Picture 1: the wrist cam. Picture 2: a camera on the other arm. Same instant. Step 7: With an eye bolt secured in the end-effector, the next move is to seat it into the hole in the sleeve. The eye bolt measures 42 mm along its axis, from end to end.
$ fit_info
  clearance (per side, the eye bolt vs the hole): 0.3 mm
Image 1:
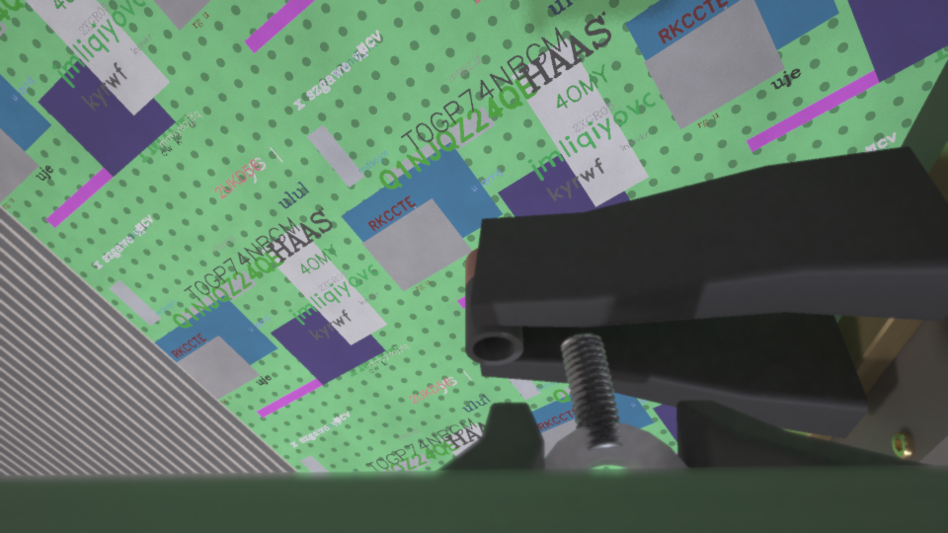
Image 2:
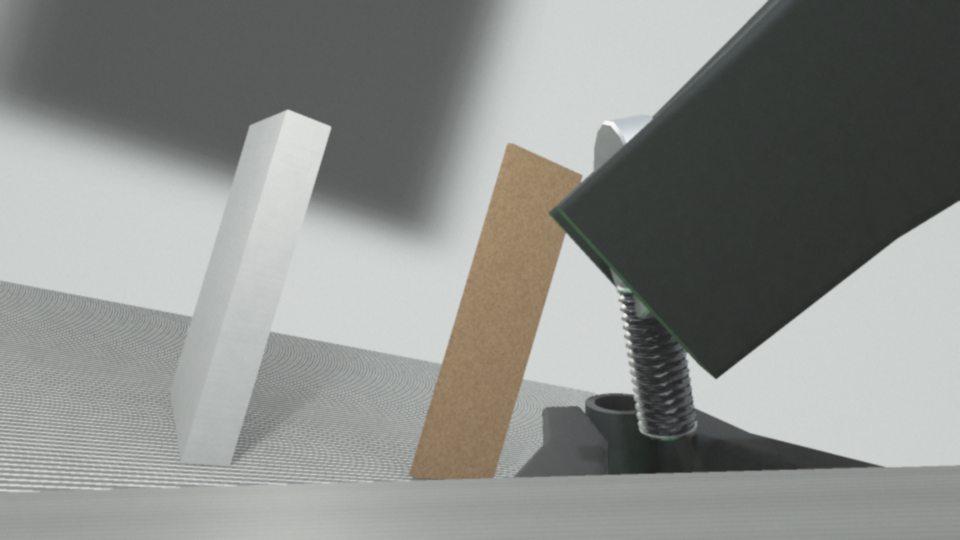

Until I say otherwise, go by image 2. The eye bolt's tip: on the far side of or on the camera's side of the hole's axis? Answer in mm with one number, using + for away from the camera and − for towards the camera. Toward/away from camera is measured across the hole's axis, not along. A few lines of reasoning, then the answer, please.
Image 2: tip at (668, 428), hole at (620, 402)
Image 1: tip at (581, 342), hole at (494, 349)
Let g be the gap along the axis, d the offset away from image 2's camera, and s the offset to the right in image 2
s ≈ 7.0 mm
In image 2 it looks -3.2 mm out along the axis: 0.96 g + 0.29 d - 0.01 s = -3.2
In image 1 it looks 16.6 mm across the axis (right is positive): -0.98 d + 0.22 s = 16.6
Solving: g = 1.4 mm, d = -15.4 mm
Final answer: -15.4

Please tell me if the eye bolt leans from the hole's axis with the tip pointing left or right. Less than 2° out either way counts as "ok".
right

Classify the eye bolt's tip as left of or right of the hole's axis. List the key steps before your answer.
Tip at (668, 428), hole at (620, 402)
Gap along the axis ≈ 1.5 mm
Pushed straight in, it lands at (668, 439)
Its miss has a component of 47.4 px right
Scale that way ≈ 6.81 px/mm
Offset = 47.4 / 6.81 = 7.0 mm
Final answer: right

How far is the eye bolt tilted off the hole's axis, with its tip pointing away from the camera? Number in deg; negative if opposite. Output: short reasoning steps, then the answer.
If it were straight, the eye bolt would be seen about 71° from end-on
It's seen about 65° from end-on
Its back end leans 71 - 65 = 6° towards the camera, so its tip points away from the camera
Final answer: 6

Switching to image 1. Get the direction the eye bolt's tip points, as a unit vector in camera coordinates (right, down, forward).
[-0.08, -0.82, 0.56]

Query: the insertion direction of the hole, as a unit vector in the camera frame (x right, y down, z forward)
[-0.01, -0.73, 0.68]

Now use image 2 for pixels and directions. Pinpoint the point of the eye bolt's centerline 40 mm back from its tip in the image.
(624, 137)

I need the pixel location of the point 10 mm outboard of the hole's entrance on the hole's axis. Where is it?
(619, 343)

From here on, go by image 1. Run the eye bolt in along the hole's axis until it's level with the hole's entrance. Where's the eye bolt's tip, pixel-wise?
(580, 336)

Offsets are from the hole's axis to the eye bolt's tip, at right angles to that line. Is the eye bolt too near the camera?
Yes

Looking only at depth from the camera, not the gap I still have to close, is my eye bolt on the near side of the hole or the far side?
It's on the near side.
